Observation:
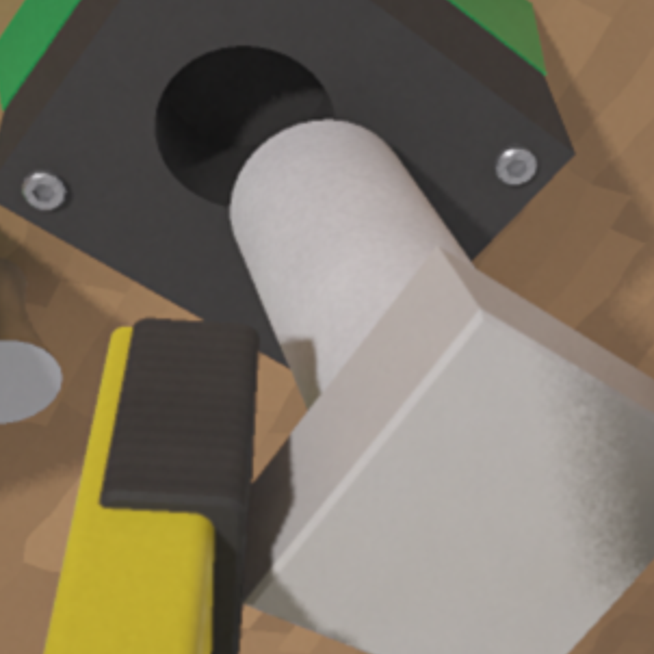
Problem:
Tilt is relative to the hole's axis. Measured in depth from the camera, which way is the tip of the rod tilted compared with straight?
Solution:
Away from the camera
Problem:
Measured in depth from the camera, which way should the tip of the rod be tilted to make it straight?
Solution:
Toward the camera
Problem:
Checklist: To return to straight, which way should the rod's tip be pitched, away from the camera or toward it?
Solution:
The tip should be pitched 5° toward the camera.
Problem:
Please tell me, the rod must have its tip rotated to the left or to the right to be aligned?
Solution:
To the right.
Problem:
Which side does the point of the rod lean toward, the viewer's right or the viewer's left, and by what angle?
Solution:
The viewer's left, 11°
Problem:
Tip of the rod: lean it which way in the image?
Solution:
Right
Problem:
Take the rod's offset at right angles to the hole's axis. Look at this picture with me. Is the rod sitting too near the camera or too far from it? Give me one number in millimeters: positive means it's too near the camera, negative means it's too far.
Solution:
-6.4 mm
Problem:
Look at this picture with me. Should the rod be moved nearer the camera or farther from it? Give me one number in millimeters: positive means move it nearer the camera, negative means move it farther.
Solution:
+6.4 mm
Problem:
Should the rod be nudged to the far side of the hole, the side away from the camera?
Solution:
No
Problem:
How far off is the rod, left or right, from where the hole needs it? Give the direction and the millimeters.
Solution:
7.9 mm right
